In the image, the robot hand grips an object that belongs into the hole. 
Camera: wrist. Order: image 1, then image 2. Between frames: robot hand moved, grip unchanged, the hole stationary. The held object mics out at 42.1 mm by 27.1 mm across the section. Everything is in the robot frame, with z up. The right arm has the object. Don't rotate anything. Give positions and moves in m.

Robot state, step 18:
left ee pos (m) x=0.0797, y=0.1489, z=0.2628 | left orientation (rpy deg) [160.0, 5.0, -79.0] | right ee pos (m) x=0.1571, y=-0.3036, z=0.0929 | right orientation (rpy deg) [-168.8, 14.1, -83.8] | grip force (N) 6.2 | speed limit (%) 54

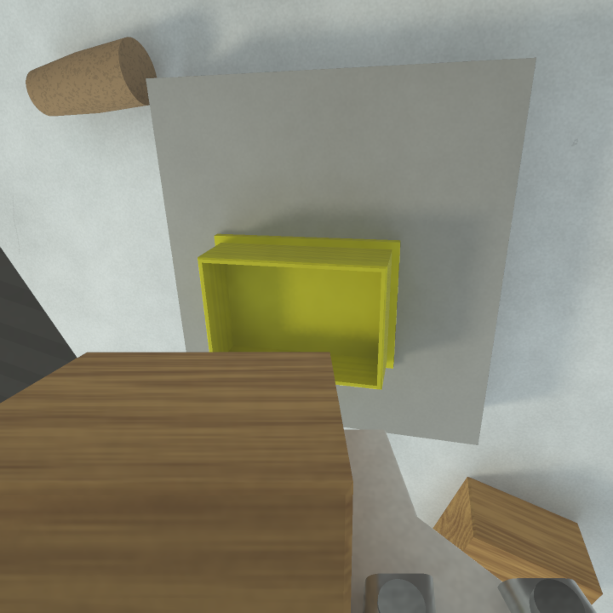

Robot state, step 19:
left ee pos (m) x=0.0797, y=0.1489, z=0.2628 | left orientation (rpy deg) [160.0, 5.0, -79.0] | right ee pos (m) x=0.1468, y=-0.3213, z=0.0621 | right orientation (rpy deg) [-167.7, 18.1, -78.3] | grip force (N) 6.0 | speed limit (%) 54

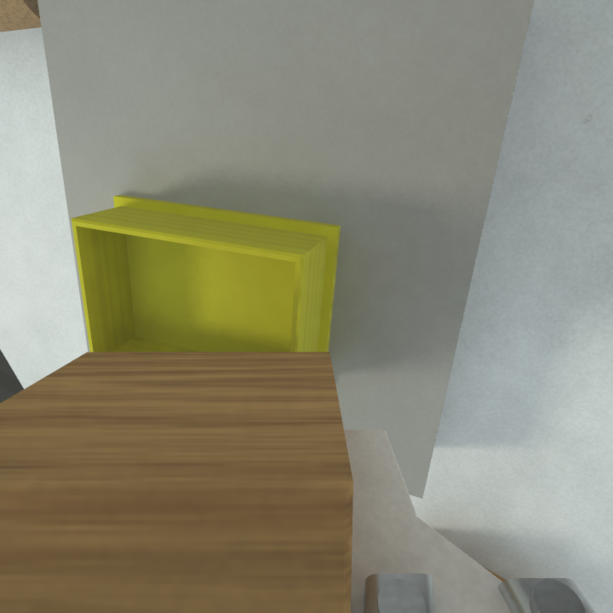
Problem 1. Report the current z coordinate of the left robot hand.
0.2628
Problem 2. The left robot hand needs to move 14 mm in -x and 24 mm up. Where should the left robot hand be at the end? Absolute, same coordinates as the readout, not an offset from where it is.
x=0.0657, y=0.1489, z=0.2868
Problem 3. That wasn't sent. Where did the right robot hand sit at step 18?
x=0.1571, y=-0.3036, z=0.0929
